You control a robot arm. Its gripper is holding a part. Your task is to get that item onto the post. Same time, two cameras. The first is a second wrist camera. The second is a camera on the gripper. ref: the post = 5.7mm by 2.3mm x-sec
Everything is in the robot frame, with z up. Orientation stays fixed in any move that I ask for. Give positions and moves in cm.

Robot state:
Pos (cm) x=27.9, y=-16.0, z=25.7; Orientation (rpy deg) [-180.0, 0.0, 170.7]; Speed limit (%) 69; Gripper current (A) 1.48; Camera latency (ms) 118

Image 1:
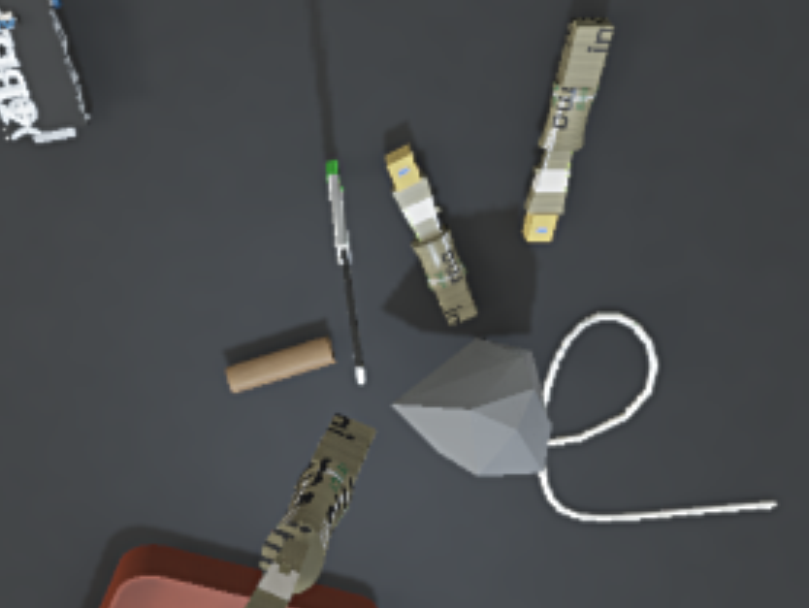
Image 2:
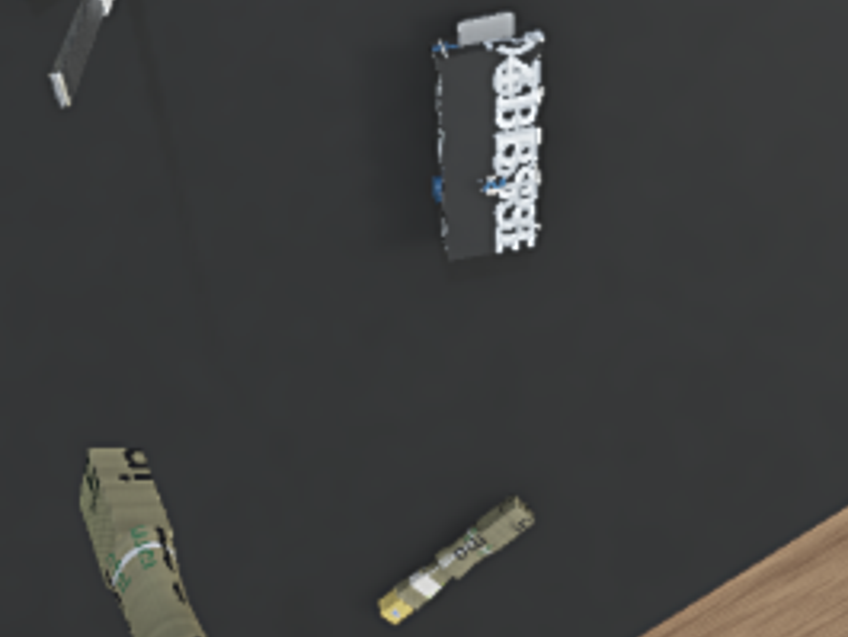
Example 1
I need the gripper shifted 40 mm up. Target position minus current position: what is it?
x=0.0, y=0.0, z=4.0

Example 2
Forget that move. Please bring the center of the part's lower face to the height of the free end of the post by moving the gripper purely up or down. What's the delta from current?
x=0.0, y=0.0, z=-7.1

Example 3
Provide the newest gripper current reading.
1.48 A
